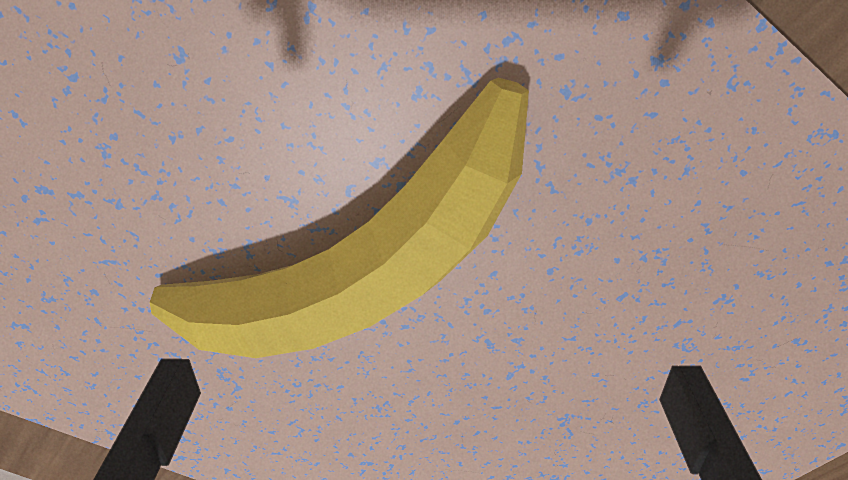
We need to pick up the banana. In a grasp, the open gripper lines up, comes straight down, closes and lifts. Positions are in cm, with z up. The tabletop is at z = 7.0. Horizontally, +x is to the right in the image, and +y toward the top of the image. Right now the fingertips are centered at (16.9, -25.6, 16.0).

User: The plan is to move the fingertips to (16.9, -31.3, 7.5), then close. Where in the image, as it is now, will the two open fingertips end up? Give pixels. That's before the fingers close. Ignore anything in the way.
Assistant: (305, 309) and (552, 312)

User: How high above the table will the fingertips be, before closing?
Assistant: 0.5 cm

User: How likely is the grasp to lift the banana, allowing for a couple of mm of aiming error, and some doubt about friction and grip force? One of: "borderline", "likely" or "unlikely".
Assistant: unlikely
